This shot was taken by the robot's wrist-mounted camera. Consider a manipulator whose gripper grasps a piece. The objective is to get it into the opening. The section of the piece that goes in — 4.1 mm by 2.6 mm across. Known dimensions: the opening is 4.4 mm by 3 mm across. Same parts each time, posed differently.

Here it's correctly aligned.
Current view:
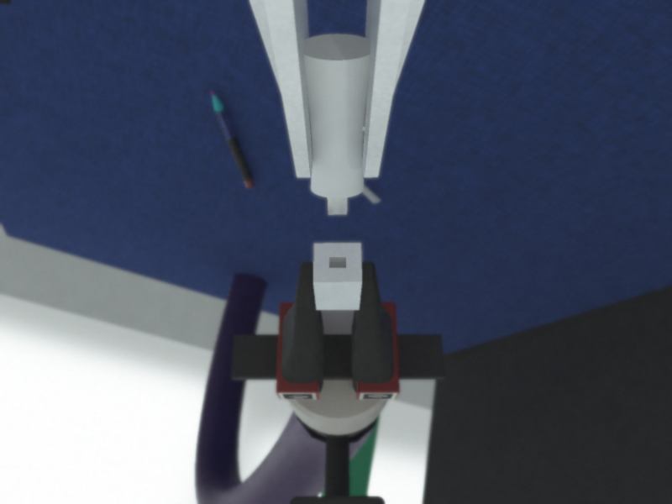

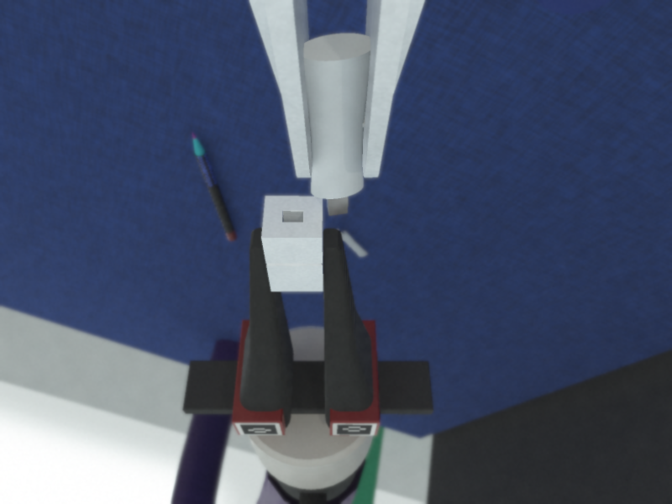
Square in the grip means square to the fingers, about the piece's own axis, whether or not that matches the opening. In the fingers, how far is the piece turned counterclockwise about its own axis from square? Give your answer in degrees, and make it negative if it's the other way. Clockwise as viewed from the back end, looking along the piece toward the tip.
9
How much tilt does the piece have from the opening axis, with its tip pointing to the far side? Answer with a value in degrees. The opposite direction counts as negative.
9
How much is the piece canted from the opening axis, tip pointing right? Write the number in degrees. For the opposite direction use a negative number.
1
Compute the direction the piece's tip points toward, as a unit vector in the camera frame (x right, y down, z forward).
[0.00, 0.41, 0.91]

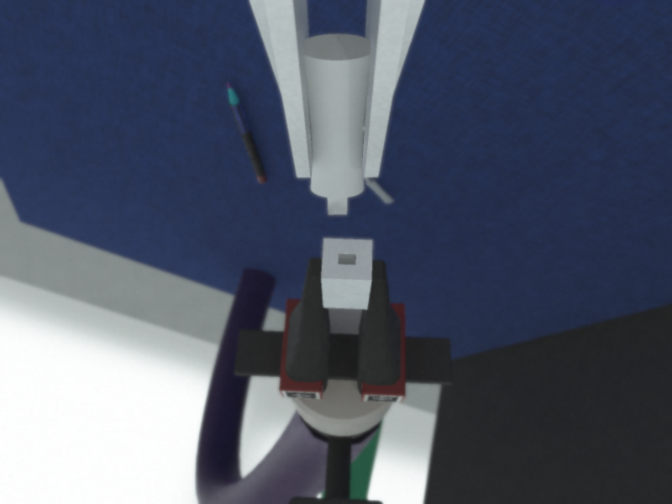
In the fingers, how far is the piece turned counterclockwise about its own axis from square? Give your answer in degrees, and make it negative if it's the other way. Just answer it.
0
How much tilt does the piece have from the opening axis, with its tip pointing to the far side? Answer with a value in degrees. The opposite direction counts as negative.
0
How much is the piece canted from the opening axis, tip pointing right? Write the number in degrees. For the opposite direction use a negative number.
0
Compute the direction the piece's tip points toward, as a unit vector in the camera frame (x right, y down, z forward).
[0.00, 0.41, 0.91]

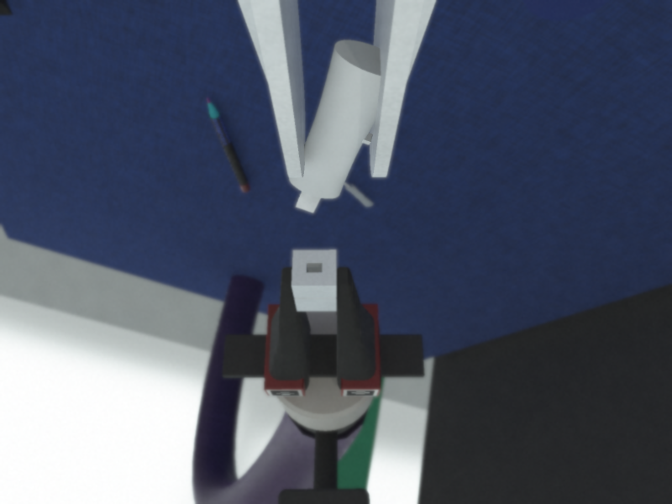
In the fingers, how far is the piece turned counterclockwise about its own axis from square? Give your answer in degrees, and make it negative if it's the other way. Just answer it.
-14
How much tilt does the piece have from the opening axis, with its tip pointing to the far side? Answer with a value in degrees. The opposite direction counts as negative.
4
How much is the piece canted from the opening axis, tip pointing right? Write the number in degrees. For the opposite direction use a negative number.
-14
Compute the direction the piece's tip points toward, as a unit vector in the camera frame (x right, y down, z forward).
[-0.25, 0.36, 0.90]

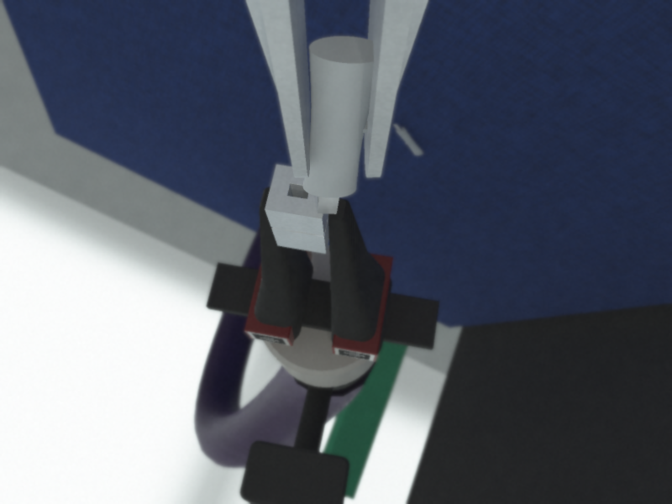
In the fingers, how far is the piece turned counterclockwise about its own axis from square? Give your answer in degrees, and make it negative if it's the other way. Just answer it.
0
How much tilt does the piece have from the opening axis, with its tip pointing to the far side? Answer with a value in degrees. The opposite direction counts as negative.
-3
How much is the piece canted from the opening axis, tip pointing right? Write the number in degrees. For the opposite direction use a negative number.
-6
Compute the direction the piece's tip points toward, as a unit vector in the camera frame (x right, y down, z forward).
[-0.08, 0.40, 0.91]

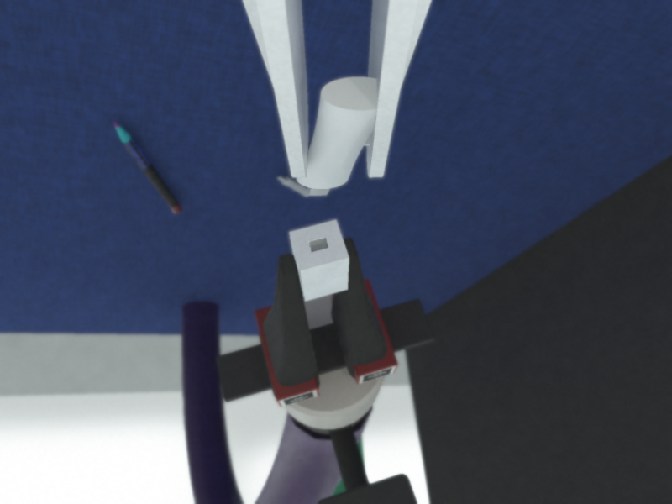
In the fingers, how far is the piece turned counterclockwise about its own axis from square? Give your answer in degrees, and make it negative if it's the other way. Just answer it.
4
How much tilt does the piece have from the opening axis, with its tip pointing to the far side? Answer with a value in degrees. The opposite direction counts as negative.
15
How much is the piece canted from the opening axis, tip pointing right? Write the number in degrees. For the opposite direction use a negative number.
-8
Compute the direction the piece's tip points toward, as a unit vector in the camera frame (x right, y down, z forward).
[-0.16, 0.17, 0.97]

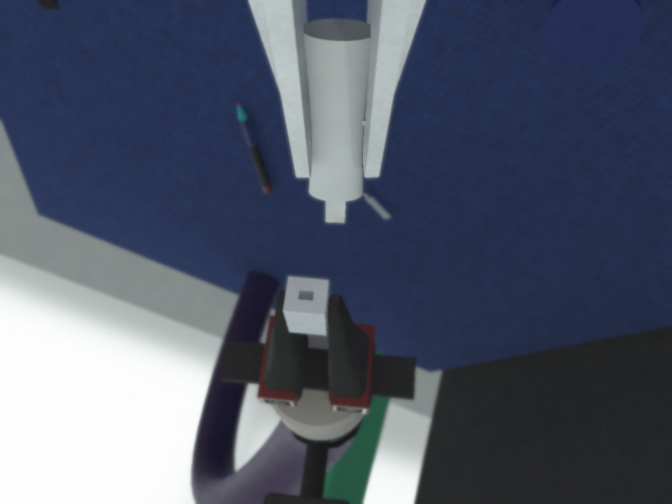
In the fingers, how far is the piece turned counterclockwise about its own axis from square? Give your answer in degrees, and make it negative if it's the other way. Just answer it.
-2
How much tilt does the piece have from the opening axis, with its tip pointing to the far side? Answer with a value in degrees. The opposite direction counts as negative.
-6
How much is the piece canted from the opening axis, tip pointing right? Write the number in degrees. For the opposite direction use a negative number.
-2
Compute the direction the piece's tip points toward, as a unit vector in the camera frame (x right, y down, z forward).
[-0.01, 0.51, 0.86]

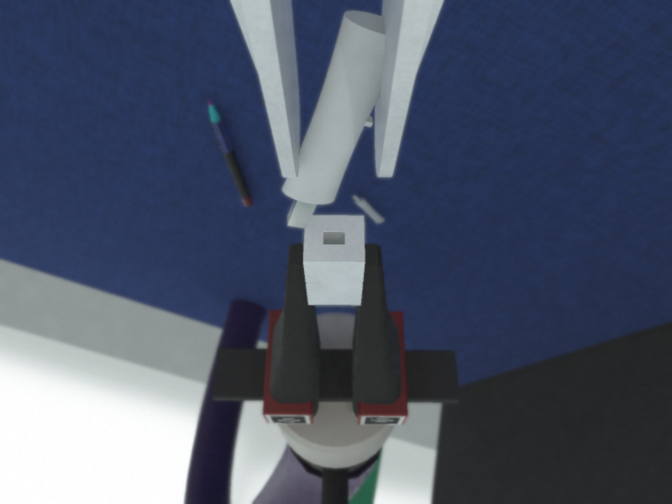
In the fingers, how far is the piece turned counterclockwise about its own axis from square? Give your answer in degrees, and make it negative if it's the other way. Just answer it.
3
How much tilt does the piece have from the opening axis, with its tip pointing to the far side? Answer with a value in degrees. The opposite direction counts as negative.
-8
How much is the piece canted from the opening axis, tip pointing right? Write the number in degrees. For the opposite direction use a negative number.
-19
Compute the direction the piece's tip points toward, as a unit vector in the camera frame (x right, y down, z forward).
[-0.31, 0.58, 0.75]
